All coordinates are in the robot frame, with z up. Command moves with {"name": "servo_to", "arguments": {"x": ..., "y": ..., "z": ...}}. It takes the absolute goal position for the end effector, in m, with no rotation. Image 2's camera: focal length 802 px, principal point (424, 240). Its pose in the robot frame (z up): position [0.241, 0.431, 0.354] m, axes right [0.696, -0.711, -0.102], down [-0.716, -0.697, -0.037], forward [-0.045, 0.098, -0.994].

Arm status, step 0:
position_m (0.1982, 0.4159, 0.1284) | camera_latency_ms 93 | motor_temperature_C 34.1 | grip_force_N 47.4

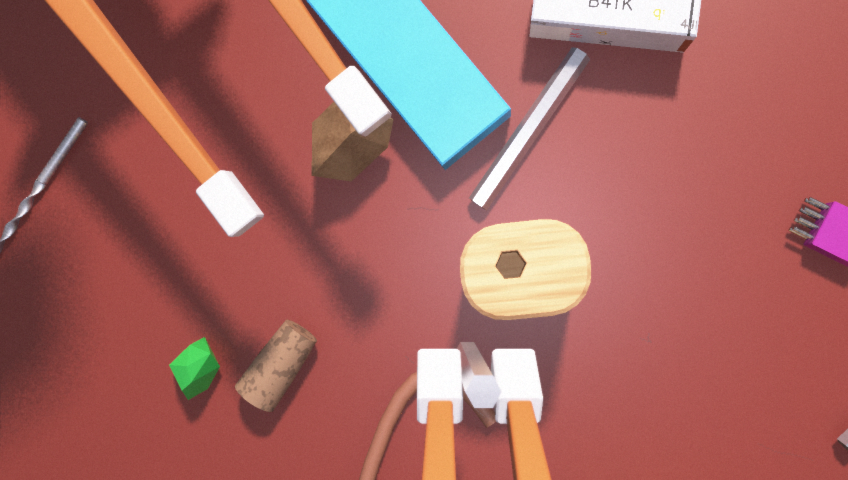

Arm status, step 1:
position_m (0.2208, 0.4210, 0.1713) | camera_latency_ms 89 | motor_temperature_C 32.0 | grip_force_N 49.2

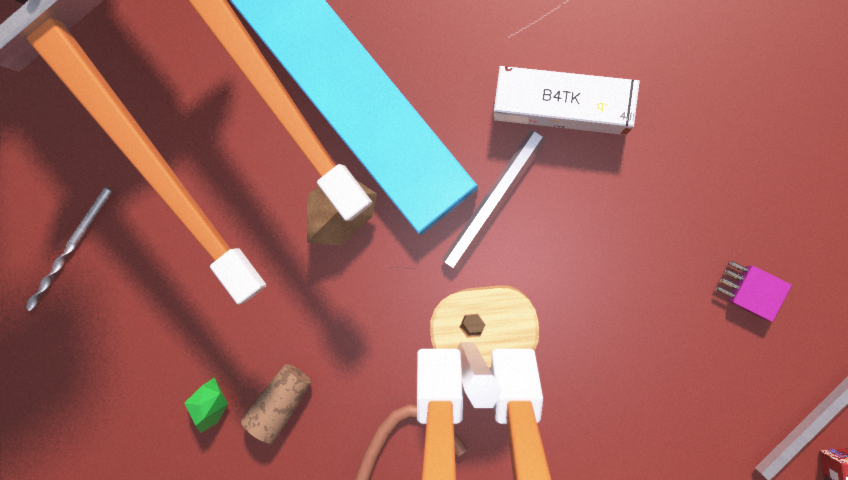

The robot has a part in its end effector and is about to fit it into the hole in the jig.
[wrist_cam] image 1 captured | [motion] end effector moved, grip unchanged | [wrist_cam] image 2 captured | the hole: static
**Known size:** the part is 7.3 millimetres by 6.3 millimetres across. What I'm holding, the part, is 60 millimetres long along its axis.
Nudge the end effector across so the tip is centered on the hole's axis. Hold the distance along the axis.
{"name": "servo_to", "arguments": {"x": 0.2236, "y": 0.4243, "z": 0.1713}}
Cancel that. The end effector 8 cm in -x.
{"name": "servo_to", "arguments": {"x": 0.1408, "y": 0.4210, "z": 0.1713}}
